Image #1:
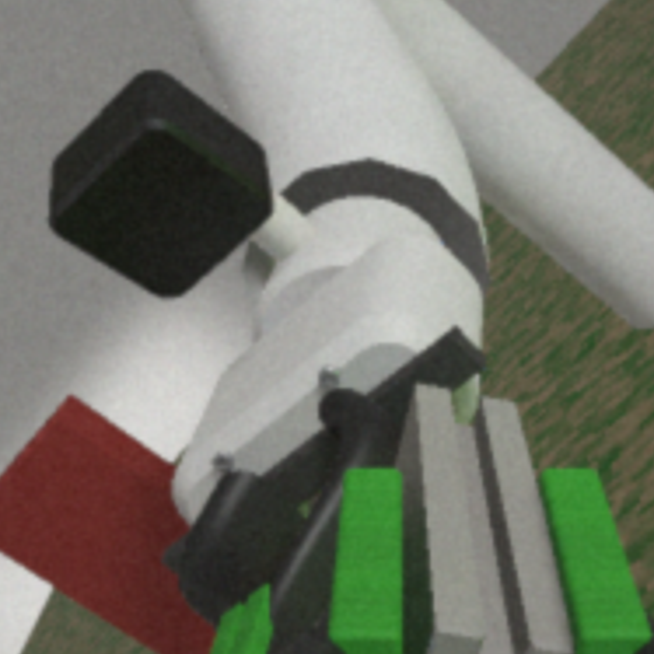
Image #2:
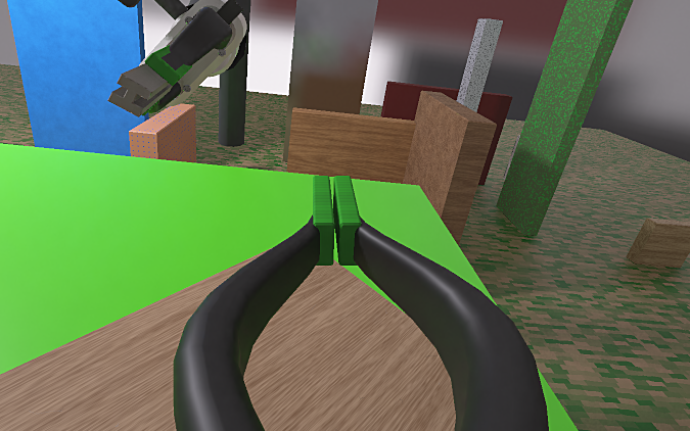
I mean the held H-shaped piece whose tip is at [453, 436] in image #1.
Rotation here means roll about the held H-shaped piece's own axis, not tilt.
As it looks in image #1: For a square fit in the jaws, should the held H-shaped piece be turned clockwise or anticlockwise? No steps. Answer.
Anticlockwise
